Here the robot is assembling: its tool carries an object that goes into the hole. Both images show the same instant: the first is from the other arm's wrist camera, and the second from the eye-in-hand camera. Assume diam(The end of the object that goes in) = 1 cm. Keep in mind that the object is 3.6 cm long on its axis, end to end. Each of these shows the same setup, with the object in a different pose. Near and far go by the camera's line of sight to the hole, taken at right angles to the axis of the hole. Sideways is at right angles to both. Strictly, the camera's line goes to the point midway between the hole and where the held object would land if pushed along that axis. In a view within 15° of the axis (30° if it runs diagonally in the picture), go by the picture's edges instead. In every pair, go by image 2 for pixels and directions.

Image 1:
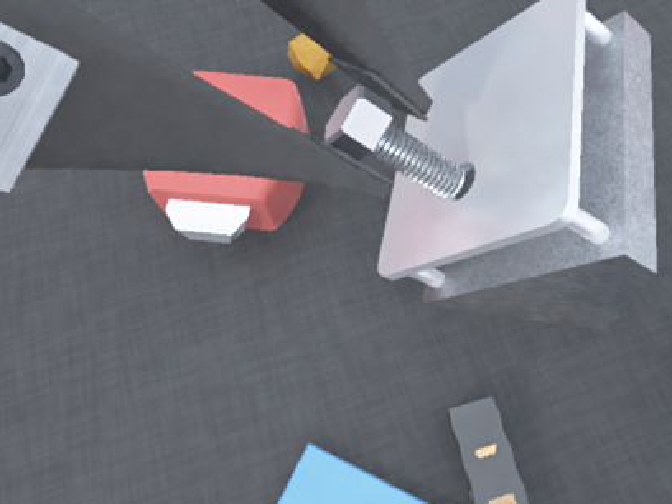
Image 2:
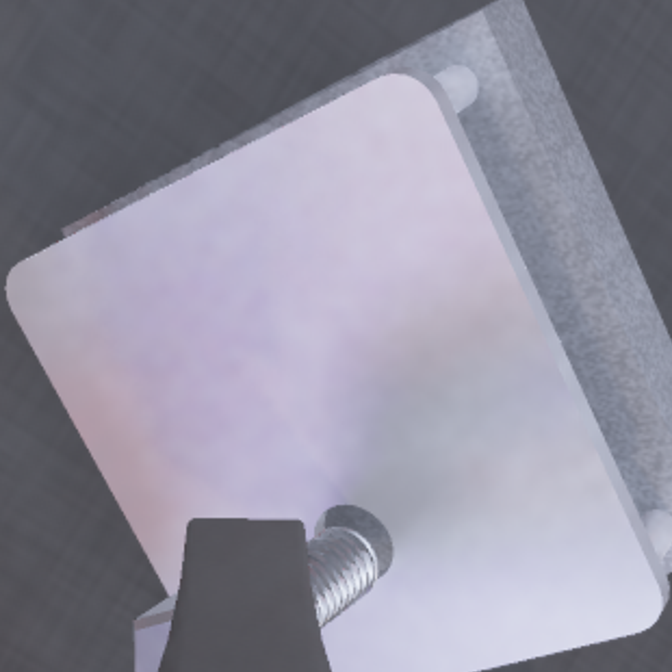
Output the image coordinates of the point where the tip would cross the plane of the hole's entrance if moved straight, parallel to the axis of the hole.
(351, 555)

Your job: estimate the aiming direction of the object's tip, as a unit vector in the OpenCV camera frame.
[0.54, -0.40, 0.74]

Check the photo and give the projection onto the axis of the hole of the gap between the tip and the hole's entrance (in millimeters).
1.4 mm

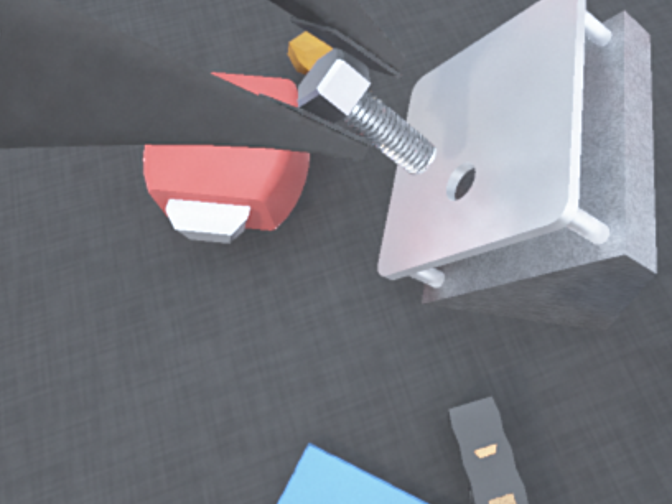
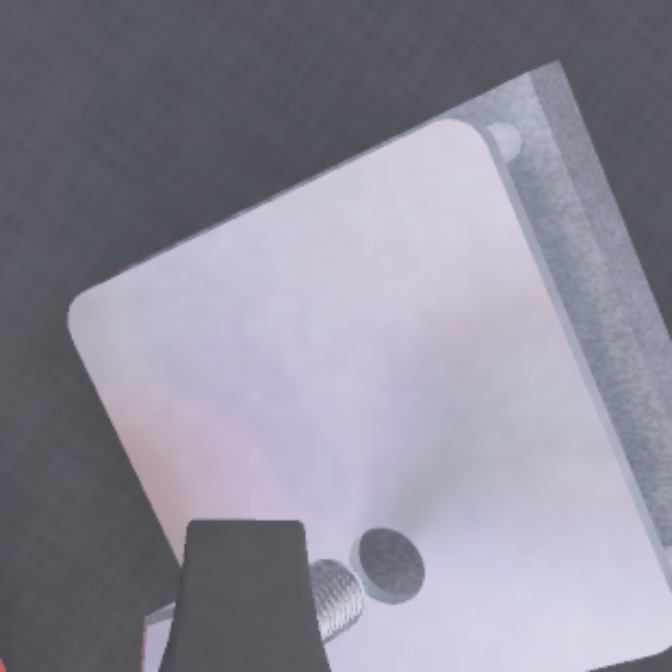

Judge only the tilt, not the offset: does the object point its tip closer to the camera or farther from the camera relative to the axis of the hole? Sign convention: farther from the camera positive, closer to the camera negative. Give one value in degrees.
6

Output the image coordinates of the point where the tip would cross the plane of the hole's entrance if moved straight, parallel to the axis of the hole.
(370, 561)

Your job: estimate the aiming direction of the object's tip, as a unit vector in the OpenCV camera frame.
[0.46, -0.26, 0.85]

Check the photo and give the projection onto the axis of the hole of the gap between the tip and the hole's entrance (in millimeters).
11.6 mm

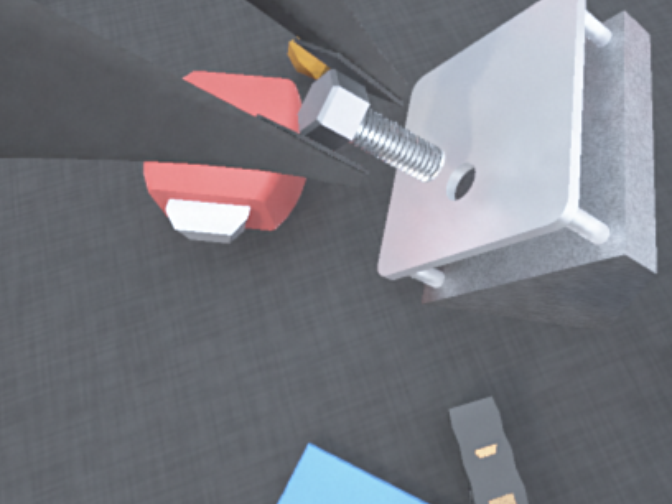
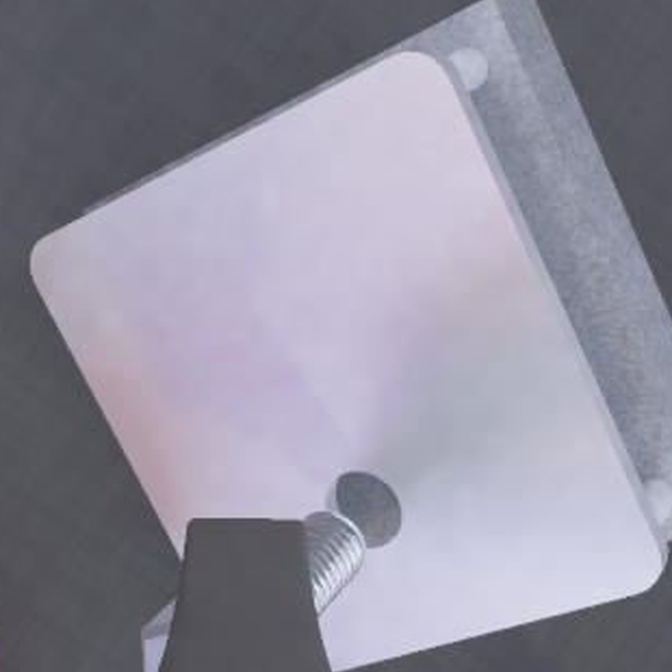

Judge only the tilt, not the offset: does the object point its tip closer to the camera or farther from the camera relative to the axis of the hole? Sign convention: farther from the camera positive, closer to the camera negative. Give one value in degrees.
-1

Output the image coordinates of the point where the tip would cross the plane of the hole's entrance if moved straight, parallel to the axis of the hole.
(364, 511)

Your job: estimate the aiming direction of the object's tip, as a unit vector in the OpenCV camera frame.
[0.44, -0.48, 0.76]

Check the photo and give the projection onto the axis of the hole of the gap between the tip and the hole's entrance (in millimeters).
9.9 mm

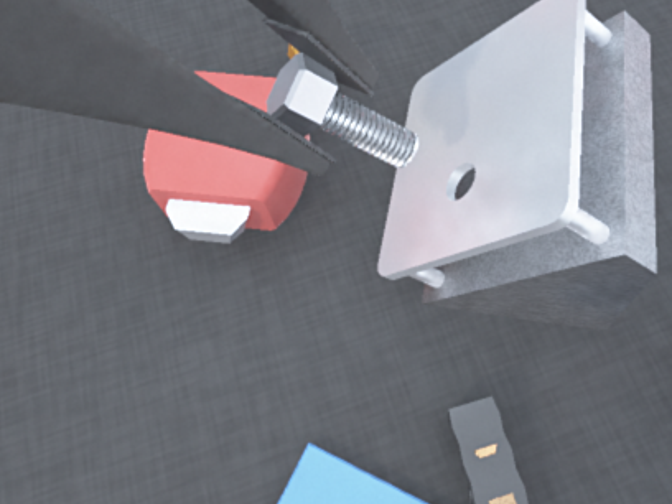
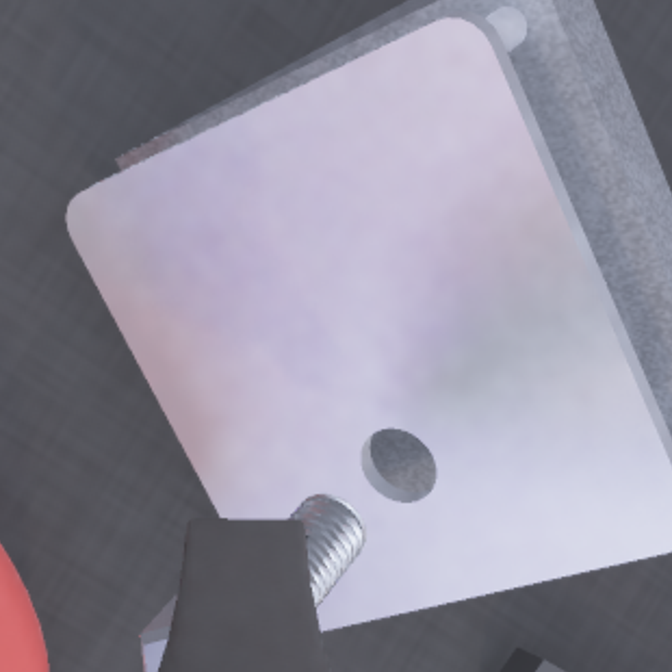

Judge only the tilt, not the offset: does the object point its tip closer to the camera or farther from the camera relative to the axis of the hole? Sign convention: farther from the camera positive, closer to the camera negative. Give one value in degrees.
-2

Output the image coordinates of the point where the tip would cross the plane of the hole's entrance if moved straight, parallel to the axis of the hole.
(388, 463)

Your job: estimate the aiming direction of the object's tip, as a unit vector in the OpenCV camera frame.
[0.44, -0.55, 0.71]

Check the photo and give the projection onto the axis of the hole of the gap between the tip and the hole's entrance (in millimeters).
17.6 mm
